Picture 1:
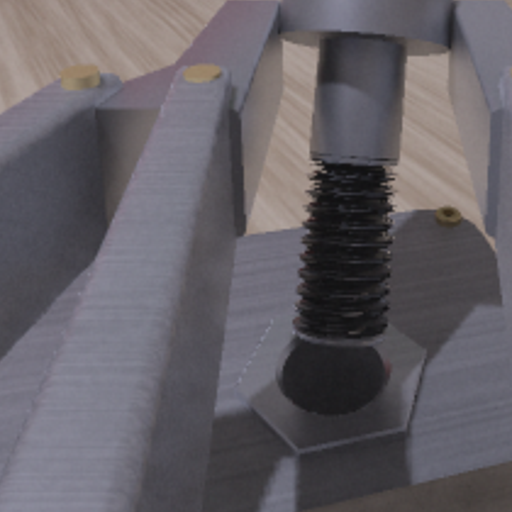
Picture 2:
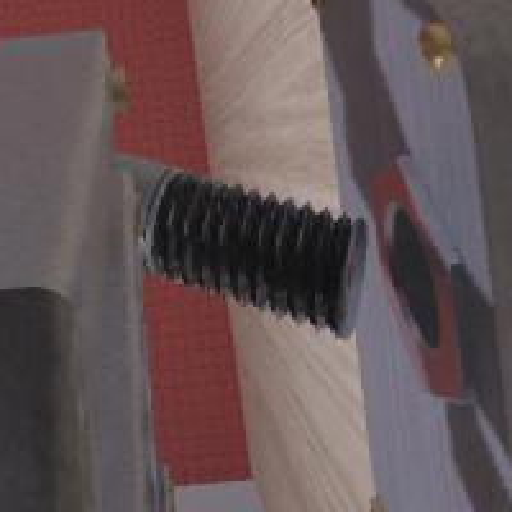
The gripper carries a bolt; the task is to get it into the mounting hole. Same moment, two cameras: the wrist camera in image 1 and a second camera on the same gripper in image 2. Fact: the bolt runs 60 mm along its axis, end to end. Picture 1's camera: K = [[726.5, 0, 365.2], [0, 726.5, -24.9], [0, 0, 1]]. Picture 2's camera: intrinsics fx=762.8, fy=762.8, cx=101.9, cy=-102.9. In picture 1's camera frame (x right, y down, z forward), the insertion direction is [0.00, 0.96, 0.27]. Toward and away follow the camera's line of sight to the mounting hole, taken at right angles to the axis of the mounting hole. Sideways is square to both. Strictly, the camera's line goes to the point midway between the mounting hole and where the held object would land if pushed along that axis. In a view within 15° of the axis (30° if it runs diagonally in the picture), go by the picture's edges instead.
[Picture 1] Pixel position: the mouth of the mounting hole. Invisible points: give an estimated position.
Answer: (333, 366)
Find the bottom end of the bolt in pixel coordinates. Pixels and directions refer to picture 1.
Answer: (339, 334)
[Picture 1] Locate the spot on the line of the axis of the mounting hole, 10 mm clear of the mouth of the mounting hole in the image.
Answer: (332, 316)
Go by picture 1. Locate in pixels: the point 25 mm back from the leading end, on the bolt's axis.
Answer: (352, 175)
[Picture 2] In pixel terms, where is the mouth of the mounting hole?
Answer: (409, 276)
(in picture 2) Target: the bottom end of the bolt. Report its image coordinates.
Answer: (357, 279)
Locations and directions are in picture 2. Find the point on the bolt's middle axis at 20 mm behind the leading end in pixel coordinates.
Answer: (216, 235)
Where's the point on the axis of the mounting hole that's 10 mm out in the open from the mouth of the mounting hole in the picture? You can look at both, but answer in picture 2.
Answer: (335, 283)
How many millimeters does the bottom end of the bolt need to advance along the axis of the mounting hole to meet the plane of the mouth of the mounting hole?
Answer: 7.2 mm
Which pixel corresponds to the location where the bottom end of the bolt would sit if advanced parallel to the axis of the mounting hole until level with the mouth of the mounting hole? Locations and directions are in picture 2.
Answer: (411, 273)
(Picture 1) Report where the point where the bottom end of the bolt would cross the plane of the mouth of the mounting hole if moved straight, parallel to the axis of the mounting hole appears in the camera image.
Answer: (339, 370)
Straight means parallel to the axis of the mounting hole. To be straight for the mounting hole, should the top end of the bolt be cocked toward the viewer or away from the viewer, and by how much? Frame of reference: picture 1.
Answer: Toward the viewer, 28°
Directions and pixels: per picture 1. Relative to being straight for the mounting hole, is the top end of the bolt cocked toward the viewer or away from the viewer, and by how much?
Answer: Away from the viewer, 28°
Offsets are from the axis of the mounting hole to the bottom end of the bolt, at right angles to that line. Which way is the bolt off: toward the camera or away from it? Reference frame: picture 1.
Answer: Toward the camera, 0.8 mm.
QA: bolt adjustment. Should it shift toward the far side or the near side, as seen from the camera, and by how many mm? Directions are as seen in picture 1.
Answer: Far side, 0.8 mm
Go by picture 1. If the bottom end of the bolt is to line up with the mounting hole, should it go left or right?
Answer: Left
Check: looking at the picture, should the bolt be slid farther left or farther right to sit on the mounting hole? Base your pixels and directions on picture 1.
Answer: Farther left
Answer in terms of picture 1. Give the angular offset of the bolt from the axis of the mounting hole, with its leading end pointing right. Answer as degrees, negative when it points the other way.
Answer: -6
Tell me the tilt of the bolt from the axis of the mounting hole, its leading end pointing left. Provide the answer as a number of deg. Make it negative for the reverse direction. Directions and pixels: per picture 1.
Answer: 6
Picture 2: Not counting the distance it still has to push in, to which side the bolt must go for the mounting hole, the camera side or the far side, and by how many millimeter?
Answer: To the far side, 1.3 mm.
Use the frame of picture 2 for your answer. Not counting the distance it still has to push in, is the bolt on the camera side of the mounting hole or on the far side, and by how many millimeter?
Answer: On the camera side, 1.3 mm.
